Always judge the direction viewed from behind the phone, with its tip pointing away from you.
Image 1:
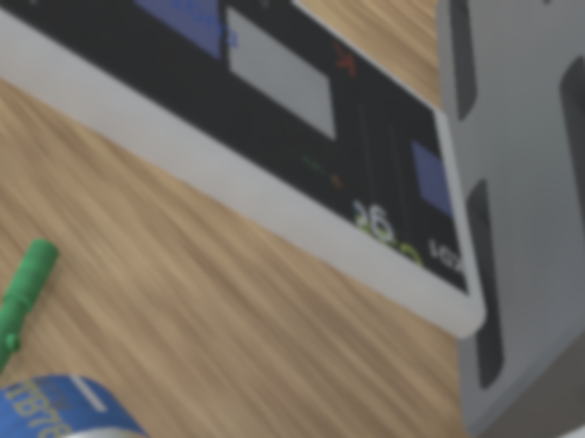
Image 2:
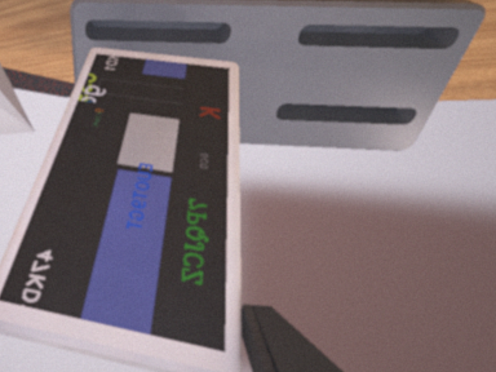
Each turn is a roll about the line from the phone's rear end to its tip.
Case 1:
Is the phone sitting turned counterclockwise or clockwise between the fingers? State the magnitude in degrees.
2° counterclockwise
